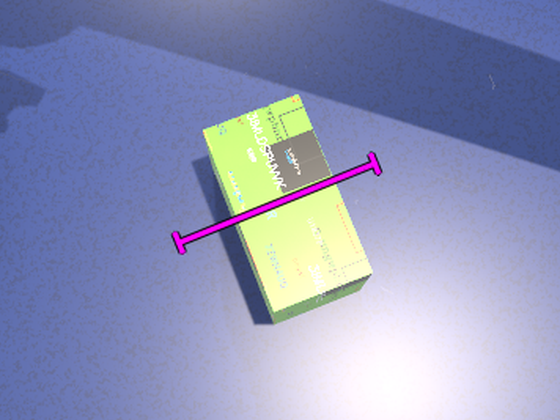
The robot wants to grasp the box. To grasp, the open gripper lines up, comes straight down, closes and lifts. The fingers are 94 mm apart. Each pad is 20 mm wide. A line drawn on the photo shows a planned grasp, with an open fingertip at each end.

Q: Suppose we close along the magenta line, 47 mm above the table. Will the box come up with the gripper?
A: Yes
